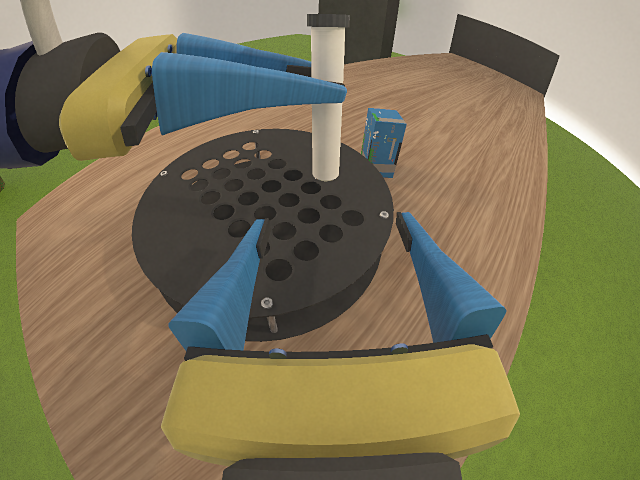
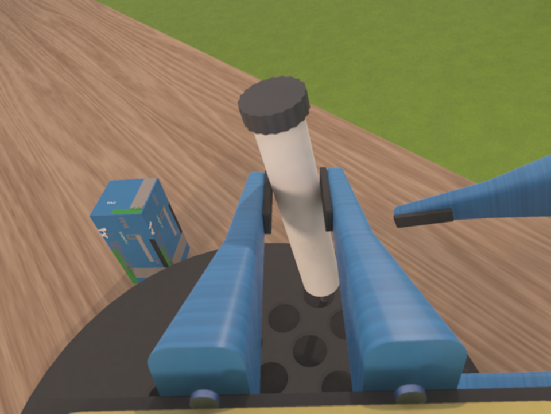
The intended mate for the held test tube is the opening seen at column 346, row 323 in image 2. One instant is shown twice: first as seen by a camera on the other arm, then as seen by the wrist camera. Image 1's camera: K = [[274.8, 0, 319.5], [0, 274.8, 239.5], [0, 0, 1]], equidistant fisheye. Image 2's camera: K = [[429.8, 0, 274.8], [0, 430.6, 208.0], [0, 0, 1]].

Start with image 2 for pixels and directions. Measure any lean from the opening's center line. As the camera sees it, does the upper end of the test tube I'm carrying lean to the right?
No
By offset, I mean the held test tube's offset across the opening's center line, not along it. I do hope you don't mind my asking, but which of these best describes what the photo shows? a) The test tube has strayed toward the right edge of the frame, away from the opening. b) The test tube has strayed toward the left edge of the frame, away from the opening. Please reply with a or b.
b
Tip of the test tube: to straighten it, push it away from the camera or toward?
Toward
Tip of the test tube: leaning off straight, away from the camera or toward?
Away
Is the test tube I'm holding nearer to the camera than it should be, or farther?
It's nearer than it should be.
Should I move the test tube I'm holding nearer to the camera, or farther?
I should move it farther.
